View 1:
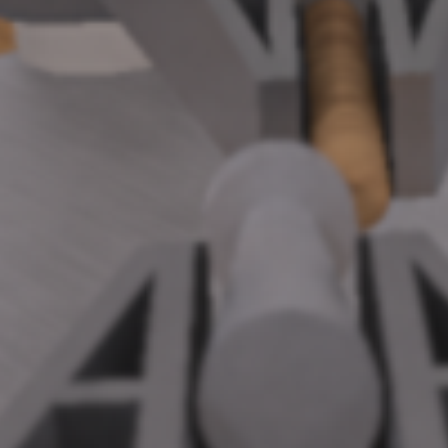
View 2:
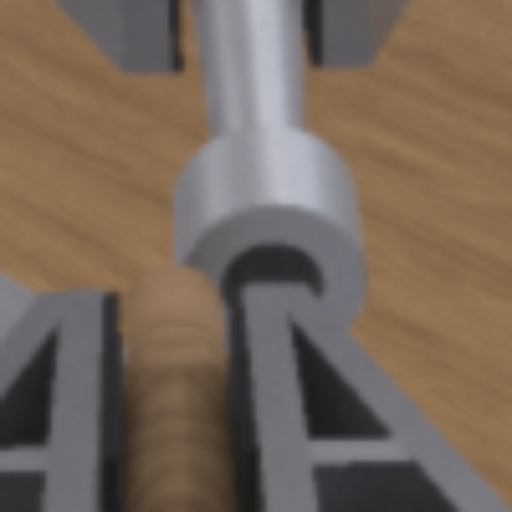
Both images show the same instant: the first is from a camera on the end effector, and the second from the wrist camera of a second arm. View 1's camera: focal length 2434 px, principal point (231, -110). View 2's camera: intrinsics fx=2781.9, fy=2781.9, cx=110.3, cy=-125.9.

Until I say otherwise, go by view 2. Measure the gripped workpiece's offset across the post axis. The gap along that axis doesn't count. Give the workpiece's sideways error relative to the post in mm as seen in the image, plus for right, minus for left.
+7.4 mm
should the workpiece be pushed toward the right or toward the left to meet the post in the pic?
toward the left
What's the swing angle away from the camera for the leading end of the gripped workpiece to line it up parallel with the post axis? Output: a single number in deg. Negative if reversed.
-13
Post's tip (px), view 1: (354, 204)
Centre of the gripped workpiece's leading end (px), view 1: (278, 214)
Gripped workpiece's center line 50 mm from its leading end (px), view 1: (285, 325)
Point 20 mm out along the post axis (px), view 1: (364, 289)
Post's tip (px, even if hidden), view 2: (173, 302)
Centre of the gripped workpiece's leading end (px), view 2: (272, 286)
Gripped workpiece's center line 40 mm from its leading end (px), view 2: (248, 17)
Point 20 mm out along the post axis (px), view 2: (170, 204)
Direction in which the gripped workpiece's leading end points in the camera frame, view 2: [0.00, 0.46, -0.89]
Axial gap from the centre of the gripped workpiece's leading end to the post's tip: 2.1 mm
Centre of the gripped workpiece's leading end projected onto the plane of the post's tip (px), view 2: (273, 297)
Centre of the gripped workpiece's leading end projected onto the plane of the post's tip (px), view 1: (278, 205)
